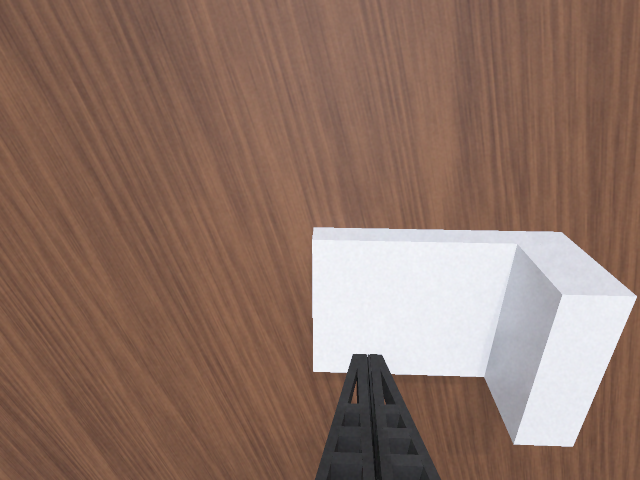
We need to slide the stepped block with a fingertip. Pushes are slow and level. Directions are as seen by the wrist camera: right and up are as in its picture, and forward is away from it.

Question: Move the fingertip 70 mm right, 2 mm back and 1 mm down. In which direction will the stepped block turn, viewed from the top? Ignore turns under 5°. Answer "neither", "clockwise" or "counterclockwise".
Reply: neither

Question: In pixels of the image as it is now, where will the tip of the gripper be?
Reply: (607, 366)

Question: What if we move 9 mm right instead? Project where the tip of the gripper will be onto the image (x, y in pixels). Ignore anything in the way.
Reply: (397, 359)

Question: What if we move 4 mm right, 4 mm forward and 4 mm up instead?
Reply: (379, 342)

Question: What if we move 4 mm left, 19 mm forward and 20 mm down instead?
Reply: (348, 399)
